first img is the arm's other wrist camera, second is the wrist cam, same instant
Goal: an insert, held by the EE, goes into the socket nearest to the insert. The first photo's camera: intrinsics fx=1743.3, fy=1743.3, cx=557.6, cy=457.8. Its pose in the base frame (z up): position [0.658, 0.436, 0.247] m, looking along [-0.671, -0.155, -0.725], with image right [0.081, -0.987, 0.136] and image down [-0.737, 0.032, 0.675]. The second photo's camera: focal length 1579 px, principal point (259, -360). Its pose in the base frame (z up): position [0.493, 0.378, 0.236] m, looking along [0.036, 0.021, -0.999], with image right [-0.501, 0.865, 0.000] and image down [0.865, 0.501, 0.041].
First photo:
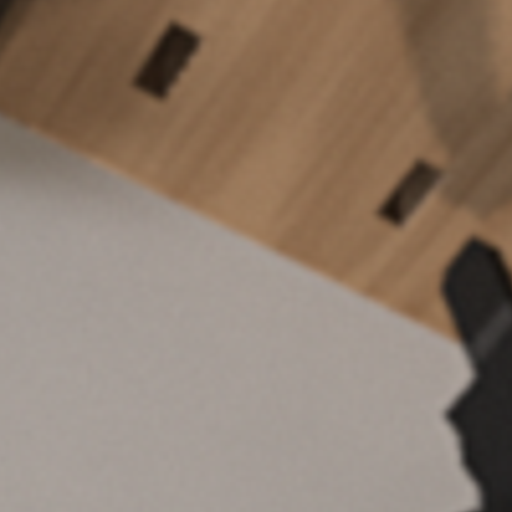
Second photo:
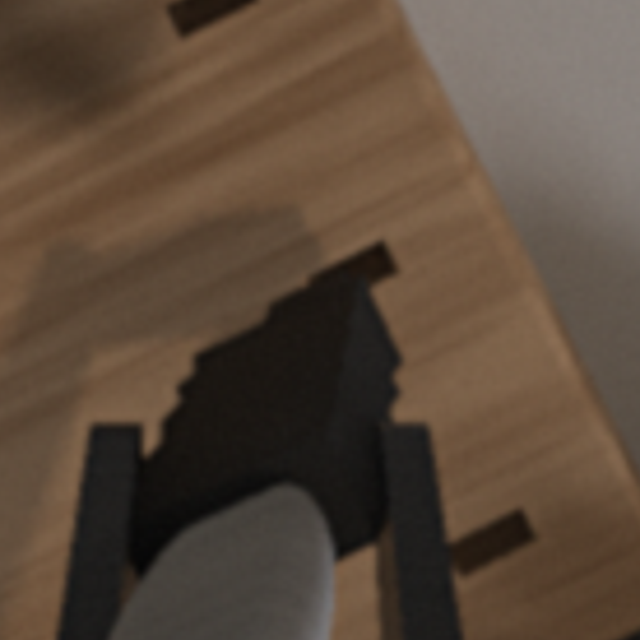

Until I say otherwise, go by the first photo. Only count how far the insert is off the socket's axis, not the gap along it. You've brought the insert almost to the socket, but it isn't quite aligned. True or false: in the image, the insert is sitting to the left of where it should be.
False
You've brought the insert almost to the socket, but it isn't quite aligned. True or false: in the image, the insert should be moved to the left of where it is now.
True
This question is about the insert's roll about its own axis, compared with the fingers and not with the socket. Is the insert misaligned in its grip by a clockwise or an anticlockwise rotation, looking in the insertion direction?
Anticlockwise
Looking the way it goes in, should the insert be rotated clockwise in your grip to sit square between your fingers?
Yes
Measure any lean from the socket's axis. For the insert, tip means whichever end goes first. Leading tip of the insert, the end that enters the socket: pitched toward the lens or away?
Toward the lens
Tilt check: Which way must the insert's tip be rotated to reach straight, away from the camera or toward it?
The tip must be rotated 6.2° away from the camera.
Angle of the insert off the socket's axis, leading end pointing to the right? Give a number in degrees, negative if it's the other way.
-9.6
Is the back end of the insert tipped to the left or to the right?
right
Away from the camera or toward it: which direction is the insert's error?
Away from the camera.
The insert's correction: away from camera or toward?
Toward the camera.
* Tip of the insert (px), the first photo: (463, 255)
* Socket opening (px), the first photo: (411, 194)
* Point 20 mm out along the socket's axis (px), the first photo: (425, 303)
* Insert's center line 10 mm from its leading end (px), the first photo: (489, 316)
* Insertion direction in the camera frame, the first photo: [-0.14, -0.67, 0.73]
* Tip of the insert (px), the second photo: (316, 291)
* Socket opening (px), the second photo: (351, 275)
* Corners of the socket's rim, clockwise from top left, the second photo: (303, 278), (382, 239), (399, 272), (320, 311)
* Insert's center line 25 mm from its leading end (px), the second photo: (289, 385)
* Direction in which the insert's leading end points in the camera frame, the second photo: [0.12, 0.12, 0.99]
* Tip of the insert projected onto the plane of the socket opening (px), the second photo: (312, 243)
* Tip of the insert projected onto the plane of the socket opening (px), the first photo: (454, 200)
